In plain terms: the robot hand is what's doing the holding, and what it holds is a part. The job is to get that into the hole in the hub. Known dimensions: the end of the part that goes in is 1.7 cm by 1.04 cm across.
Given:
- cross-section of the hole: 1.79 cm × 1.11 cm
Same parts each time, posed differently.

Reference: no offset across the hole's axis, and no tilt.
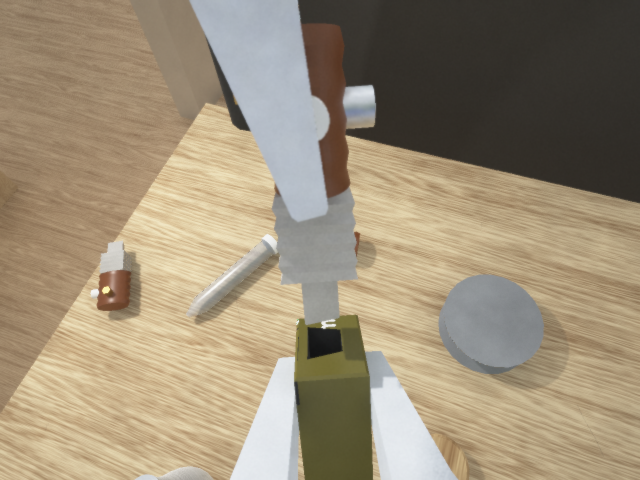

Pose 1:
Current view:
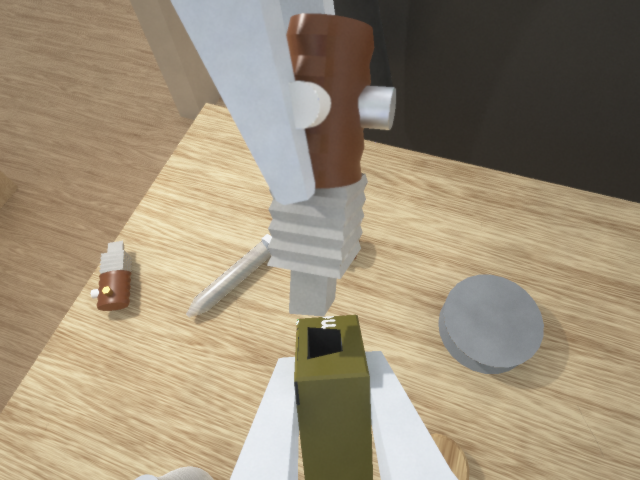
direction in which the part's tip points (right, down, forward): [-0.06, 0.94, 0.33]

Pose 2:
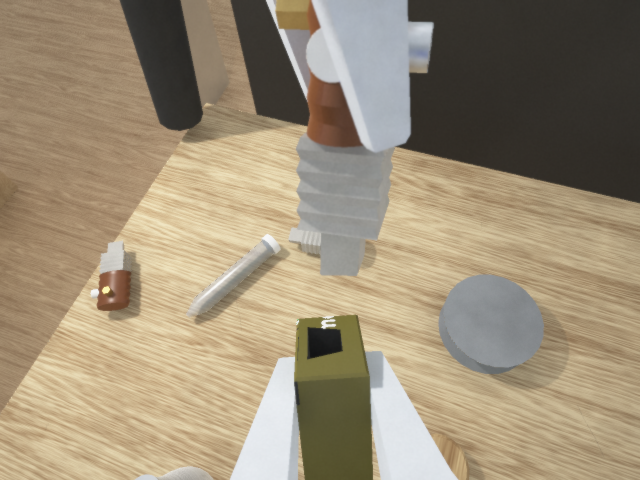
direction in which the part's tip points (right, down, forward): [-0.02, 0.88, 0.48]

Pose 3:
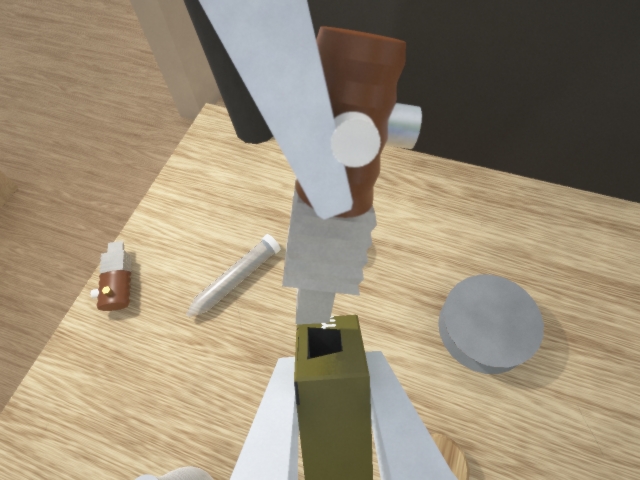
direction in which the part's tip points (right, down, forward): [-0.15, 0.87, 0.46]

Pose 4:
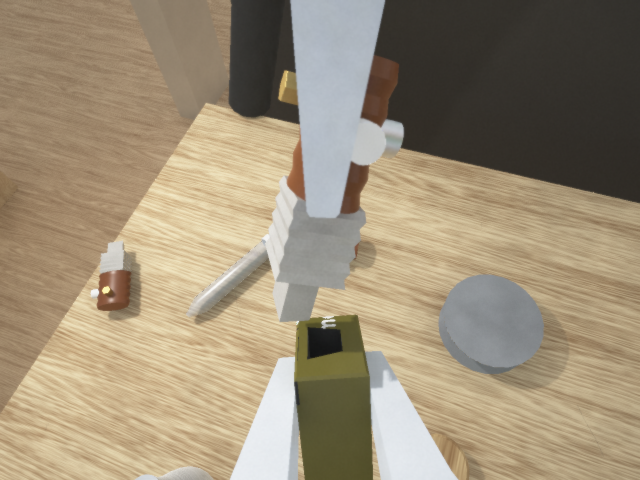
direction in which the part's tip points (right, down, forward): [-0.25, 0.91, 0.34]

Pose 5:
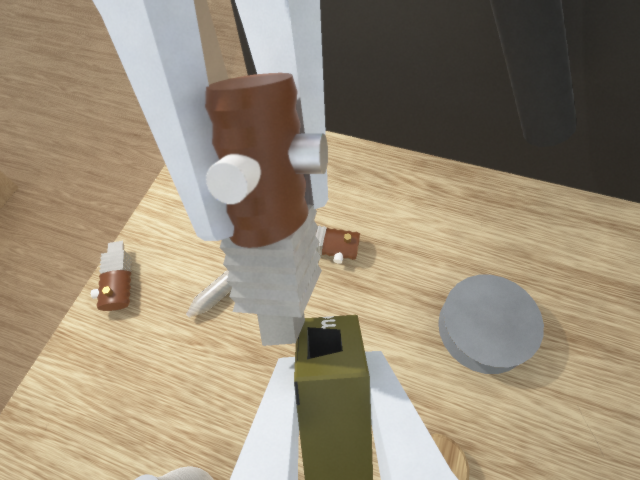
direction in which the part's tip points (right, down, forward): [0.07, 0.89, 0.44]

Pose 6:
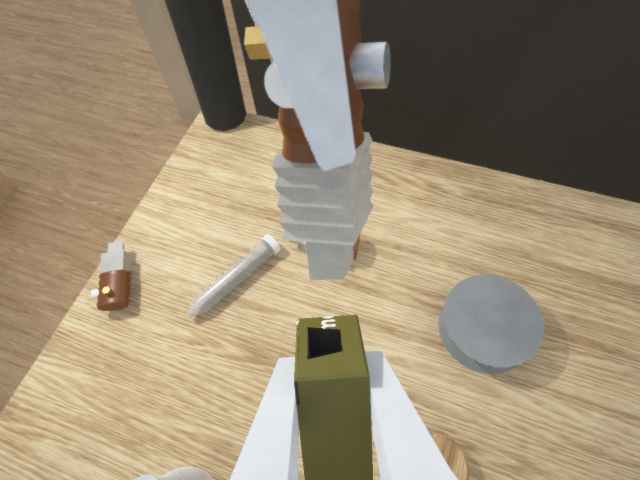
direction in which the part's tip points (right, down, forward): [0.08, 0.88, 0.47]

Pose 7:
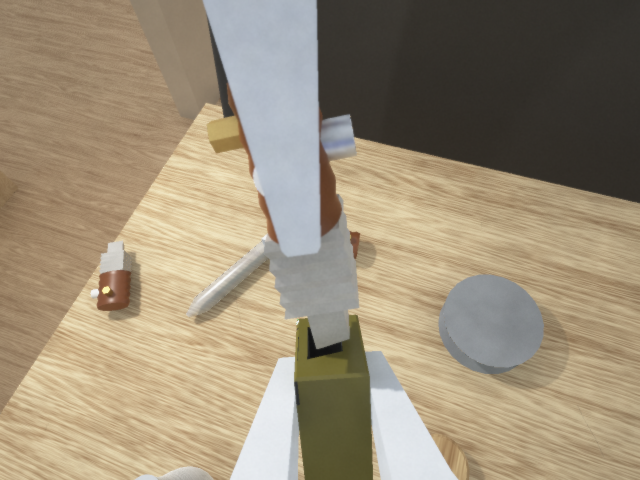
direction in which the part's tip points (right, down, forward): [0.21, 0.87, 0.44]
